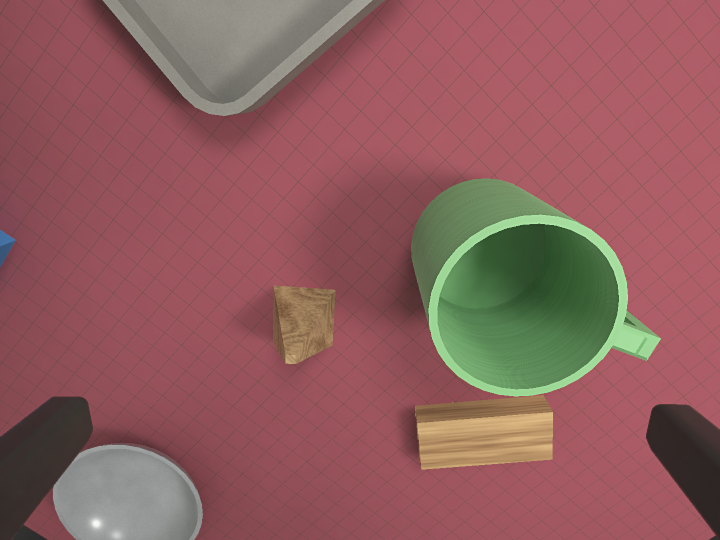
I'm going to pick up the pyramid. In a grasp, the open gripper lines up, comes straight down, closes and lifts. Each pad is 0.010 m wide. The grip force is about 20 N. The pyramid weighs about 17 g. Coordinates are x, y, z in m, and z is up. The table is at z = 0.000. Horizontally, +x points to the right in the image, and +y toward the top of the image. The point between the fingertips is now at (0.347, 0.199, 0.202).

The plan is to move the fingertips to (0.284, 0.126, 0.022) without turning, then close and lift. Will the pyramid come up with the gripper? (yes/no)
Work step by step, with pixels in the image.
Open fingertips: (169, 333) and (347, 335)
Their height above the table: 0.022 m
Way in: clear.
The fingers overlap it by 0.031 m from their tips.
Width at the pads: 0.023 m
Once gripped, the pads press on it about 15° from head-on.
Weight: about 17 g
Center of mass: (300, 327), 0.002 m horizontally from the middle of where it's gripped
The pads can hold that.
Answer: yes

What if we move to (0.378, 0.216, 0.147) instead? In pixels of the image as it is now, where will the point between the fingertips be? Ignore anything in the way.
(483, 244)

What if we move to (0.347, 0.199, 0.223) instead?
(366, 505)

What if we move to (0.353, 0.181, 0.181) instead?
(393, 430)

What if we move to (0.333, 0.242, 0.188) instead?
(294, 168)

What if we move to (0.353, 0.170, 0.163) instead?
(391, 423)

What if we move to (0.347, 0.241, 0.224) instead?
(367, 222)
